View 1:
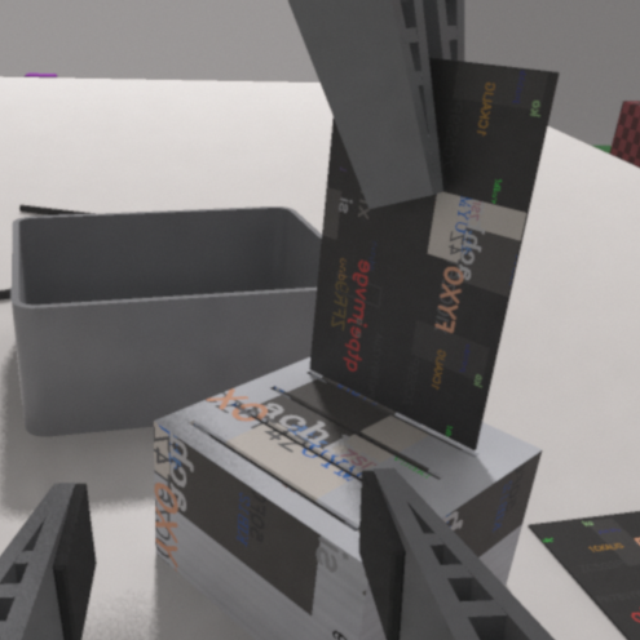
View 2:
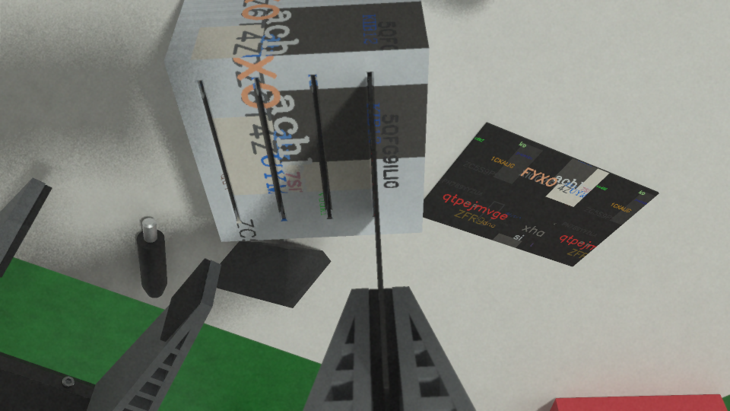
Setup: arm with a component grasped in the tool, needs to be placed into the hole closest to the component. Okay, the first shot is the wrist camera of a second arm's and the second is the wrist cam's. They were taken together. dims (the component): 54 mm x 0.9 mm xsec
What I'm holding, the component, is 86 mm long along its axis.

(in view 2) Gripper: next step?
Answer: It's lined up and straight, so slide it straight in.
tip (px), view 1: (385, 406)
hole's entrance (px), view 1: (385, 410)
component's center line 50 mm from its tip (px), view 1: (413, 223)
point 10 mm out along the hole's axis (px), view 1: (389, 376)
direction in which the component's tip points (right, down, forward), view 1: [-0.02, 0.88, 0.47]
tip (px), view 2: (373, 154)
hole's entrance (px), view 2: (372, 152)
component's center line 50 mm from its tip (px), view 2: (380, 299)
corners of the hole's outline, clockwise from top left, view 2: (367, 76), (372, 76), (377, 213), (373, 213)
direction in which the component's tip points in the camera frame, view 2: [-0.03, -0.72, 0.69]
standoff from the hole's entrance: 1.0 mm
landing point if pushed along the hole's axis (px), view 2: (373, 152)
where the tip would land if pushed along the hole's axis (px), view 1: (385, 409)
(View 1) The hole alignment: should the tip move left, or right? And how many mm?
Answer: 0.0 mm
